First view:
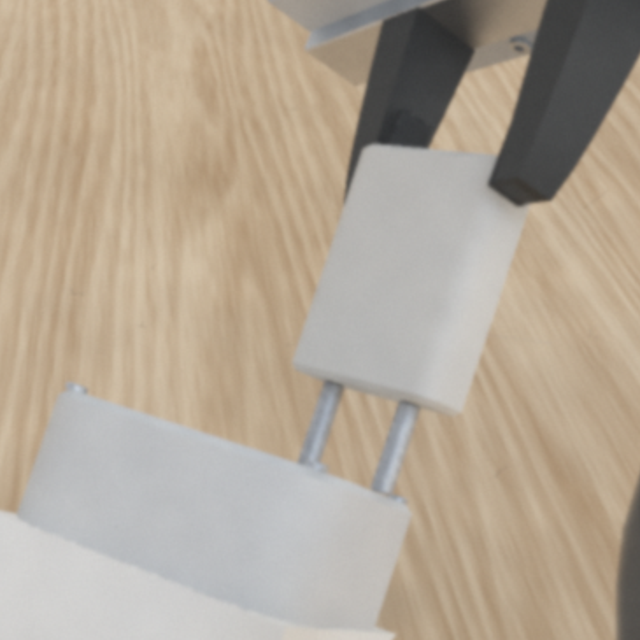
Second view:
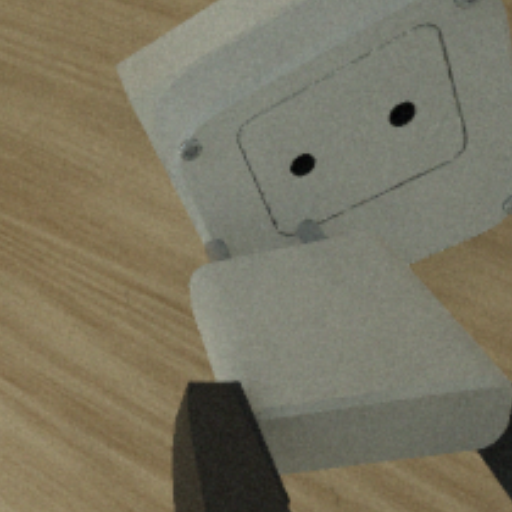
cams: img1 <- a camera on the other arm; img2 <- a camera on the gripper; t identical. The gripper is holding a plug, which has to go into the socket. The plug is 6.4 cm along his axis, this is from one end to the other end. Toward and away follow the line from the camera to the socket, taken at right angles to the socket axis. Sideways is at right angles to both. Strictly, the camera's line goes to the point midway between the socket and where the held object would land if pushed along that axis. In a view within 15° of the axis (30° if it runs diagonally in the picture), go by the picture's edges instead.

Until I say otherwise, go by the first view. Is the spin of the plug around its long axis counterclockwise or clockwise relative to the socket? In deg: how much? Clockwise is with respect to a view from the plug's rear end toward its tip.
Clockwise, 17°
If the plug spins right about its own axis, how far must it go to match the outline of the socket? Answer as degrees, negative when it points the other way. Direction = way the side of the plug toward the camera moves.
+17
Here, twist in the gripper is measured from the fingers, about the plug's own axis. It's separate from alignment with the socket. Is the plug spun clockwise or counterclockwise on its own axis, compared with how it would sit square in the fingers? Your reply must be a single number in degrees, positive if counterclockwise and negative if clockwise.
+17
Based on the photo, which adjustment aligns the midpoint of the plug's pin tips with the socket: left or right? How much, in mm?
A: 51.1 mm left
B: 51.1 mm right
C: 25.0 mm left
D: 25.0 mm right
C
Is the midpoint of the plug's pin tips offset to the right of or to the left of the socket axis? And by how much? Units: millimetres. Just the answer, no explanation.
Right, 25.0 mm
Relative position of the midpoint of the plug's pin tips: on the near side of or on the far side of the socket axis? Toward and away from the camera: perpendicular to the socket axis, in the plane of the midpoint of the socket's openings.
Far side
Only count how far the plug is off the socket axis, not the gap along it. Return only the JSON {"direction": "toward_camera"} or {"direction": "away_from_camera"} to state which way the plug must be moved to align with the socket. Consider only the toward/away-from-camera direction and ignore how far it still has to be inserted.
{"direction": "toward_camera"}
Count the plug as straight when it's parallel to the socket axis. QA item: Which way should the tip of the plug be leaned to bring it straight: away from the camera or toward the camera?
The tip should be leaned 2° toward the camera.
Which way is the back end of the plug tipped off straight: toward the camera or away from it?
The back end is tipped toward the camera.
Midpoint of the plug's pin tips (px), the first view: [342, 480]
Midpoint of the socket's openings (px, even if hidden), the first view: [218, 440]
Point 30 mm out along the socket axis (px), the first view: [268, 292]
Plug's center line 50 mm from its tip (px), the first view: [424, 233]
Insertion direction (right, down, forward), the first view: [-0.32, 0.95, -0.04]
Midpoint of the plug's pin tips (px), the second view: [259, 237]
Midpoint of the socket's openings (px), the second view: [351, 140]
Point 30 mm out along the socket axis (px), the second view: [420, 204]
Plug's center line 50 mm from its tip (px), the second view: [339, 374]
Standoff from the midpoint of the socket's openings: 0.4 mm
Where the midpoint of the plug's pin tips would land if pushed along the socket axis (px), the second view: [259, 236]
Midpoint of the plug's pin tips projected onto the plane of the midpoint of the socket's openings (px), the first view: [342, 482]
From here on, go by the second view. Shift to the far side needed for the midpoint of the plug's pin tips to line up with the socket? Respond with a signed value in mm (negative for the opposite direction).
-6.1
